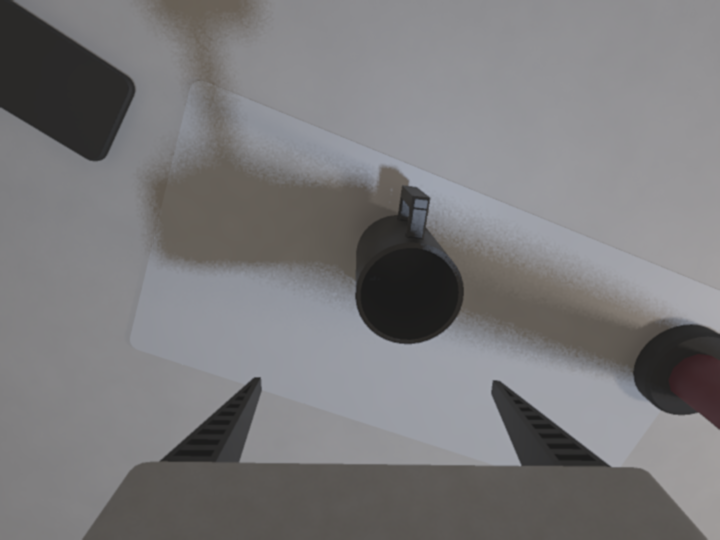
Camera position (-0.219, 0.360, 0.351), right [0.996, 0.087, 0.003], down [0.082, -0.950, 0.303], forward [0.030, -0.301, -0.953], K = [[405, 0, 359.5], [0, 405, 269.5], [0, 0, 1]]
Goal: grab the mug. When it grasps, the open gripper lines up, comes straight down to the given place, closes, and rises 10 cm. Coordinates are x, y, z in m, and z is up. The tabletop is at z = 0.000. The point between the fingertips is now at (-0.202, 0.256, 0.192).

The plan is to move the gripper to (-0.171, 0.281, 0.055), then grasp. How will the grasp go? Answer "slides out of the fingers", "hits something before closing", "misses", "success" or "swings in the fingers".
success

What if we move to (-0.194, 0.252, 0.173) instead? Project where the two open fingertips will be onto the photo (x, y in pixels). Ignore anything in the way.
(284, 368) and (492, 371)

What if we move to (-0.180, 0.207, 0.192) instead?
(304, 473) and (516, 476)

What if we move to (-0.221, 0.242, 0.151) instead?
(243, 361) and (429, 363)

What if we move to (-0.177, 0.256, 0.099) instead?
(330, 307) and (484, 309)

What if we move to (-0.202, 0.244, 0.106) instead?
(291, 325) and (447, 327)

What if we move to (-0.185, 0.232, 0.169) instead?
(303, 399) and (501, 402)

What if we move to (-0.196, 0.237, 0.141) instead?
(290, 362) and (468, 364)

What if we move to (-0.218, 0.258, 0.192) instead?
(223, 376) and (455, 379)
